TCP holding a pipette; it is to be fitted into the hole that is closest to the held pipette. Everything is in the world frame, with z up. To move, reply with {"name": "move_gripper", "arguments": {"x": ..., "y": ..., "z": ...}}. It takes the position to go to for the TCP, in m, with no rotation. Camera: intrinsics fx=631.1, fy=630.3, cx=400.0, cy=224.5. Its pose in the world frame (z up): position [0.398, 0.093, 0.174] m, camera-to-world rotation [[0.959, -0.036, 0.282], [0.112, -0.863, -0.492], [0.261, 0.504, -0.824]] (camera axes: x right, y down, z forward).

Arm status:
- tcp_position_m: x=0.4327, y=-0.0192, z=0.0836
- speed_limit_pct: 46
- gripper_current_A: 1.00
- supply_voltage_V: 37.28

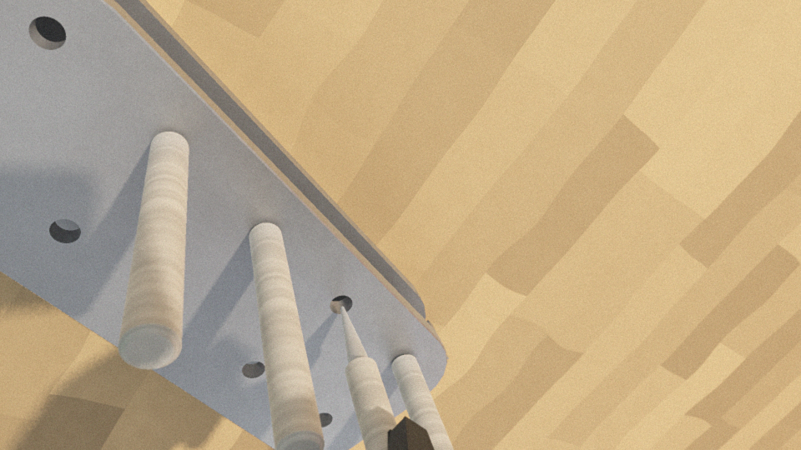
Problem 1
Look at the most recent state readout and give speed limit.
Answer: 46%

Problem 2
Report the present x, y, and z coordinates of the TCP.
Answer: x=0.4327, y=-0.0192, z=0.0836

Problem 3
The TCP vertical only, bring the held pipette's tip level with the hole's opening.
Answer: {"name": "move_gripper", "arguments": {"x": 0.4327, "y": -0.0192, "z": 0.0820}}
